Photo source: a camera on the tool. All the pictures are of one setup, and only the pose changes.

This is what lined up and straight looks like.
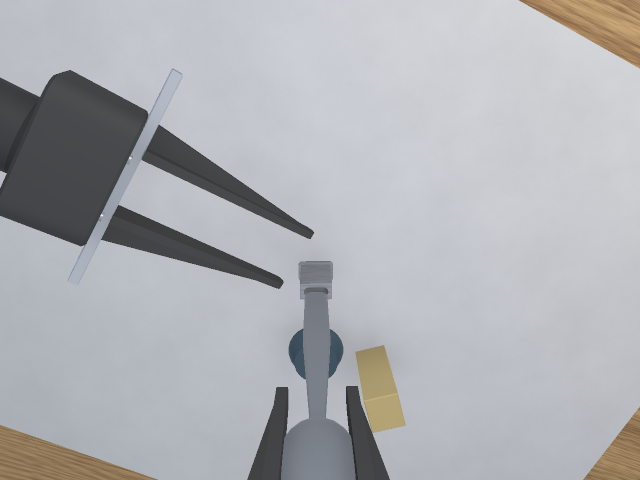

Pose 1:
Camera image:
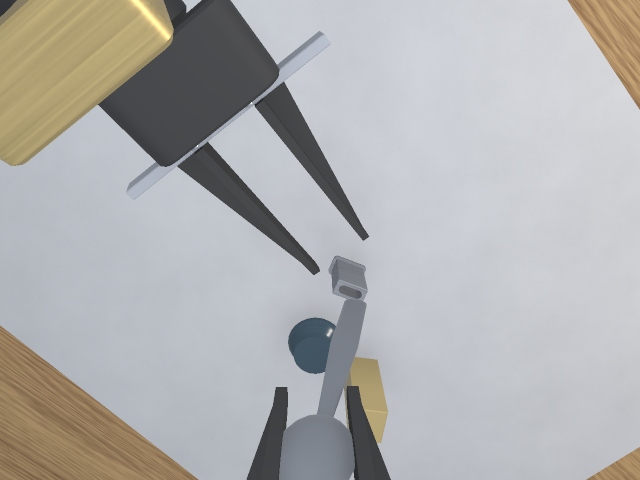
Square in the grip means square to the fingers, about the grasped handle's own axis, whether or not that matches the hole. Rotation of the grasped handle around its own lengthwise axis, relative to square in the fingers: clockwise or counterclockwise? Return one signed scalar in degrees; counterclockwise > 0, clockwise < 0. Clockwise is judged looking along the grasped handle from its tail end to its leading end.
-5
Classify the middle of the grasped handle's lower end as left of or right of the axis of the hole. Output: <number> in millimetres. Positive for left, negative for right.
-2.7
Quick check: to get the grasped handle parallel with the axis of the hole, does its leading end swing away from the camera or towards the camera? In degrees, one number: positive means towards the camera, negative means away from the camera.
6
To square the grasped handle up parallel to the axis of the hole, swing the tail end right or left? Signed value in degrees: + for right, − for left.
9
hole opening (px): (350, 292)
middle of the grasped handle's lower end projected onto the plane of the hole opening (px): (355, 297)

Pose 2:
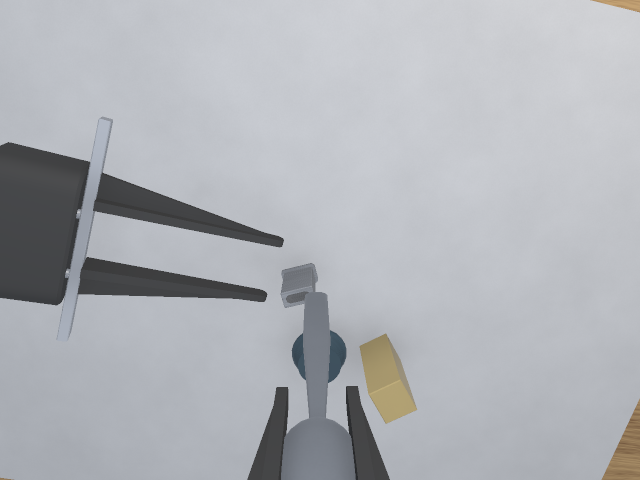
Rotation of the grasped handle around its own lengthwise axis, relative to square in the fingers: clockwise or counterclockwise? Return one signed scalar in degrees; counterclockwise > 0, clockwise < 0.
0
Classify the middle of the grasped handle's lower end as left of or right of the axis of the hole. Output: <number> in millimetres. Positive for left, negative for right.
-11.2
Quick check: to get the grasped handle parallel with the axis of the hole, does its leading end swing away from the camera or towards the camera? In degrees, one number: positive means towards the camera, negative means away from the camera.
0
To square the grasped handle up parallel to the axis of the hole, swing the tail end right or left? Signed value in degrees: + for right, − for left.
0
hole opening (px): (298, 297)
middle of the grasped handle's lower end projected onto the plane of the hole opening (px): (316, 292)

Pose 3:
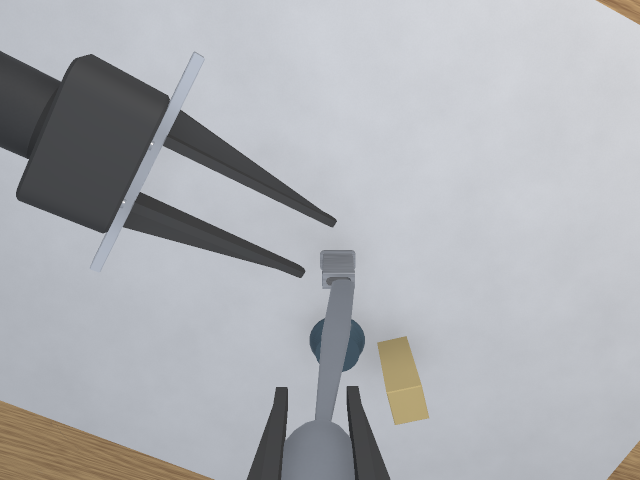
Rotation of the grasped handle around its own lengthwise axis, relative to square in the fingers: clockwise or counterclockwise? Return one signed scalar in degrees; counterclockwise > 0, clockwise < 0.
0
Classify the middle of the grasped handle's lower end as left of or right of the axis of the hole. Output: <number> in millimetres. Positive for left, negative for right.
-3.1
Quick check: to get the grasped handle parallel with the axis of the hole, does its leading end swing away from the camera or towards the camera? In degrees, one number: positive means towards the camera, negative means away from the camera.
-3
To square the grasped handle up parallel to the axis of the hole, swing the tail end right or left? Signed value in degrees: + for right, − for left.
6
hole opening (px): (338, 281)
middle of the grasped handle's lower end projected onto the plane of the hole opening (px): (343, 281)

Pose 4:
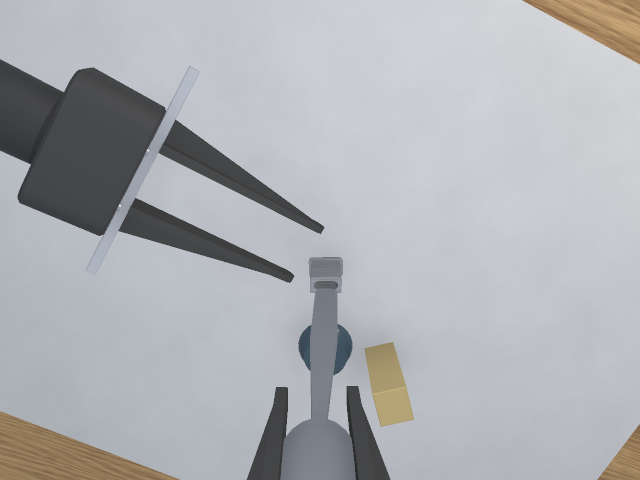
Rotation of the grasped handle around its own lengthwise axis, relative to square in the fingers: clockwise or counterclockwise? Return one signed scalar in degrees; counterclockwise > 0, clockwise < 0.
0
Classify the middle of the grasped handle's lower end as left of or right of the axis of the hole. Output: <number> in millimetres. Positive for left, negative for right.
-0.3
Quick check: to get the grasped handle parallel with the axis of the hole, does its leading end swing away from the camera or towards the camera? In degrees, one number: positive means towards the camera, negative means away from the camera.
-3
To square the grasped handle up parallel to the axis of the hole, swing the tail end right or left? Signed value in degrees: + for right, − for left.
1
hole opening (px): (325, 285)
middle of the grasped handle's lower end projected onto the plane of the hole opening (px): (326, 285)

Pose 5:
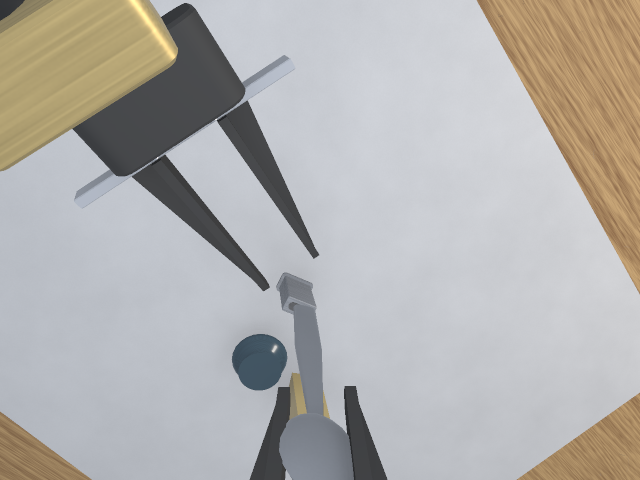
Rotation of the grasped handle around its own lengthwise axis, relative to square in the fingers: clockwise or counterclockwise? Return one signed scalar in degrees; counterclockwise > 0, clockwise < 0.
-15
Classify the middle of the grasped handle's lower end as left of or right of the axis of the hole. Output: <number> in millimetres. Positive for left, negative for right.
-3.1
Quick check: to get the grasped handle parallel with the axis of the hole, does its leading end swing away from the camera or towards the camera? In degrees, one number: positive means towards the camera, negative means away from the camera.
6
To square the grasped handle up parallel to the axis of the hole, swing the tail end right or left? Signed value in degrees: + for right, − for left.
3
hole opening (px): (299, 308)
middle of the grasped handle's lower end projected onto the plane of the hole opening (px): (303, 302)

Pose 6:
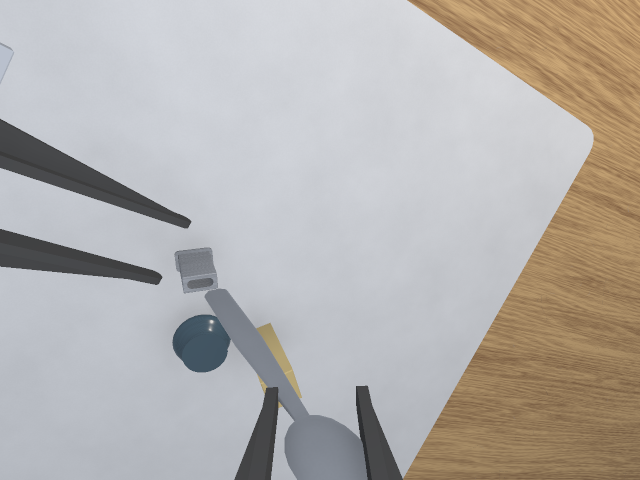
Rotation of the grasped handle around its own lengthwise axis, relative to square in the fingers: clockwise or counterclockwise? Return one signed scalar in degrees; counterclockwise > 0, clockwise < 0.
-1
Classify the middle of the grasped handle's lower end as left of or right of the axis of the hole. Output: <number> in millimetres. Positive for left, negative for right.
-6.4
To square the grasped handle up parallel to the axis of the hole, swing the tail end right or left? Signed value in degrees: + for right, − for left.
-8
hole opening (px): (200, 283)
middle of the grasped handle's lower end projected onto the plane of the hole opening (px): (212, 285)

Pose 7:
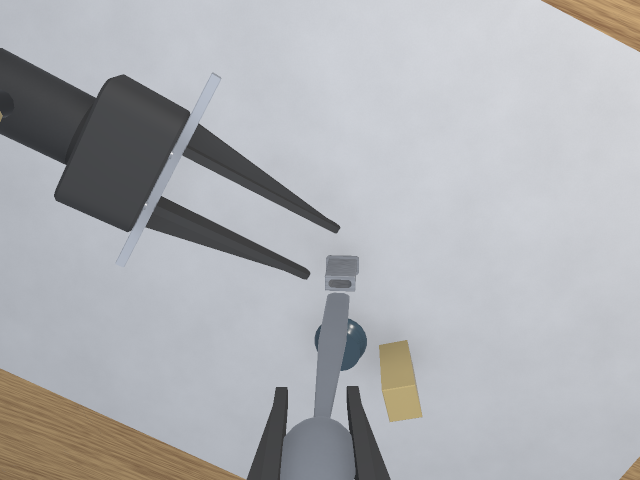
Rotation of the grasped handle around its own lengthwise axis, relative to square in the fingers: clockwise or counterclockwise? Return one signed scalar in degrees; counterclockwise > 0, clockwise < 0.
0
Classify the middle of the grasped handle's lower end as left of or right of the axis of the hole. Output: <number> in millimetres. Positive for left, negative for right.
-0.1
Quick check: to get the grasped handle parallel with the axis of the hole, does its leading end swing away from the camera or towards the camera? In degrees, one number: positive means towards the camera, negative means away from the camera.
0
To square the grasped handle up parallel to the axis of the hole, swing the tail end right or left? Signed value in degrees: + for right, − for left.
0
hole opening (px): (340, 283)
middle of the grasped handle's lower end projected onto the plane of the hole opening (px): (340, 283)
